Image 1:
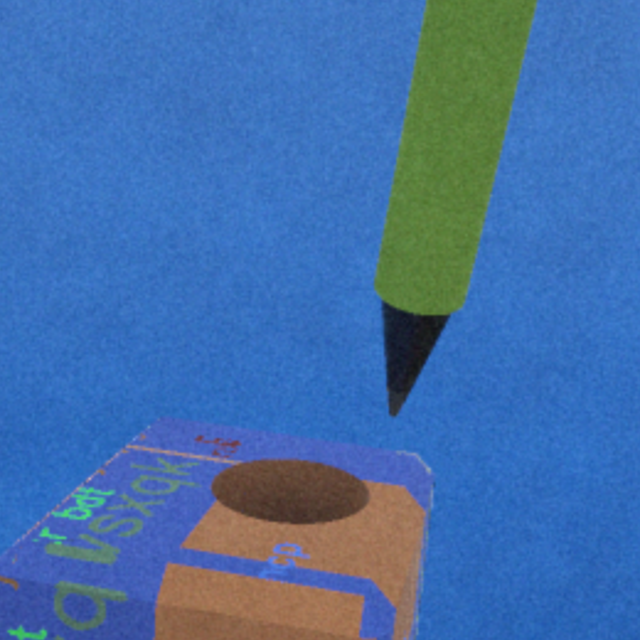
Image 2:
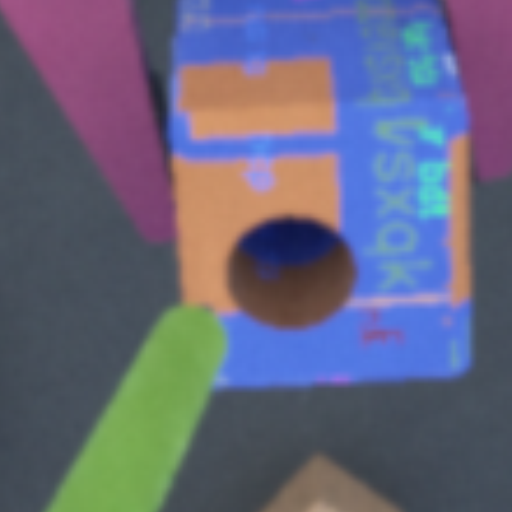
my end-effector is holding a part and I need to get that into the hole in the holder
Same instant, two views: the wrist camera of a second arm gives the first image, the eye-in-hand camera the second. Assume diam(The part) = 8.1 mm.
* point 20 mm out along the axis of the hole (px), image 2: [296, 366]
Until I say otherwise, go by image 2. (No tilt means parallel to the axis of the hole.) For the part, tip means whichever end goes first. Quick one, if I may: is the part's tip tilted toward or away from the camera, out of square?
Away
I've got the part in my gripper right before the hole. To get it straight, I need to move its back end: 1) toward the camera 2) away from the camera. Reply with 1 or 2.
2
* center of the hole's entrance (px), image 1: [290, 489]
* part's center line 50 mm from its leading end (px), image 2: [127, 464]
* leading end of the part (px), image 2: [208, 307]
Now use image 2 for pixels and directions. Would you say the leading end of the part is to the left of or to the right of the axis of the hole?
left
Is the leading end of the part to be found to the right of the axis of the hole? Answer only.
no
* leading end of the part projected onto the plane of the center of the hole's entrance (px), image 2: [209, 263]
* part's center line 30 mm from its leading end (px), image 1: [459, 104]
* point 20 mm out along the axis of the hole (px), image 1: [306, 291]
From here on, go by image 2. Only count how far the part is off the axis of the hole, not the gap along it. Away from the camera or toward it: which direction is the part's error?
Toward the camera.
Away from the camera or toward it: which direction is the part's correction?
Away from the camera.
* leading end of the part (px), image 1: [393, 414]
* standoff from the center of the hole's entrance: 10 mm
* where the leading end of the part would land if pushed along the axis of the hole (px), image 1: [383, 512]
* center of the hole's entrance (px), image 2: [291, 273]
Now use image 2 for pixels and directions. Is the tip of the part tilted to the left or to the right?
The tip is tilted to the right.
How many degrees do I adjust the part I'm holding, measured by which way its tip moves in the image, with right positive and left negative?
-7°
